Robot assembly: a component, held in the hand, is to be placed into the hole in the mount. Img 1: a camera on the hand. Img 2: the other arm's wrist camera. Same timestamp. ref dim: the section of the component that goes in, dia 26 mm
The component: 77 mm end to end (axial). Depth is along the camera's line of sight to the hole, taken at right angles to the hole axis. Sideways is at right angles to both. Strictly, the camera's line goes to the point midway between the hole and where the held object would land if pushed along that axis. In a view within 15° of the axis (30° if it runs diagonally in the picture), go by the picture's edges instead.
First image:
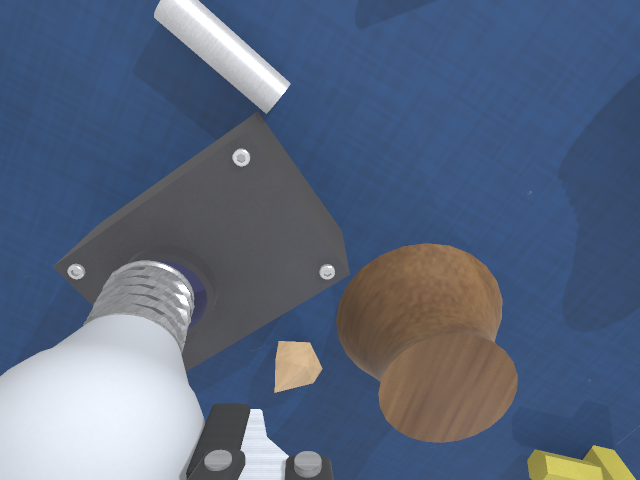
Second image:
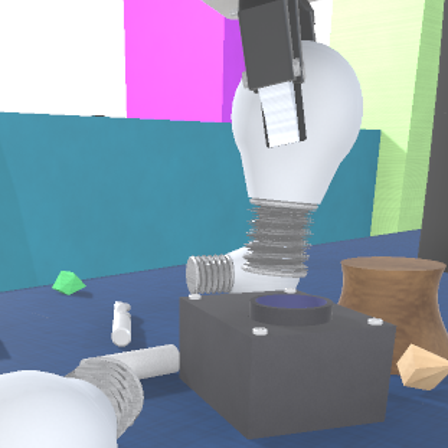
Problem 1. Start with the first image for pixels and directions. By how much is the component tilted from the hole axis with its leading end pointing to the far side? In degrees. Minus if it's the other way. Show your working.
If it were straight, the component would be seen about 35° from end-on
It's seen about 38° from end-on
Its back end leans 38 - 35 = 3° to the far side, so its leading end points to the near side
Final answer: -3
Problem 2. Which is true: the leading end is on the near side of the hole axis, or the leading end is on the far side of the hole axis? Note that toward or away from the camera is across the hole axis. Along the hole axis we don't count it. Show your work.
The first image: leading end at (151, 295), hole at (165, 298)
The second image: leading end at (273, 272), hole at (291, 300)
Let g be the gap along the axis, d the offset away from the first image's camera, and s the offset to the right in the first image
s ≈ -3.9 mm
In the first image it looks 0.9 mm out along the axis: 0.57 g + 0.82 d + 0.02 s = 0.9
In the second image it looks 10.3 mm out along the axis: 0.98 g - 0.12 d + 0.15 s = 10.3
Solving: g = 10.4 mm, d = -6.0 mm
Final answer: Near side
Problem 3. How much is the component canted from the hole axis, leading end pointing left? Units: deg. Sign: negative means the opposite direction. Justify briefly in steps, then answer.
Leading end at (151, 295)
50 mm back along its center line: (95, 439)
If it were straight, that would be at (74, 425)
The difference has a component of 24.6 px right
At about 5.18 px/mm, that's 24.6 / 5.18 = 4.7 mm
Its back end leans asin(4.7 / 50) = 5° that way, so its leading end points left
Final answer: +5
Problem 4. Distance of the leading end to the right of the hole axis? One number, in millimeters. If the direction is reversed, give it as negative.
-3.9
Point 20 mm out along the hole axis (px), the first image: (145, 334)
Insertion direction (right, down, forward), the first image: [-0.03, -0.41, 0.91]
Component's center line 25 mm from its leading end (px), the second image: (283, 203)
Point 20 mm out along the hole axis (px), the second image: (294, 247)
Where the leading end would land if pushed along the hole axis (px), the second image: (272, 300)
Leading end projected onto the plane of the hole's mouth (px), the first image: (161, 278)
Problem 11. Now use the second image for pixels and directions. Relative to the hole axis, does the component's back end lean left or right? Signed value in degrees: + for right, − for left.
+5
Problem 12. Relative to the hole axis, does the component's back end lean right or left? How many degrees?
5° right
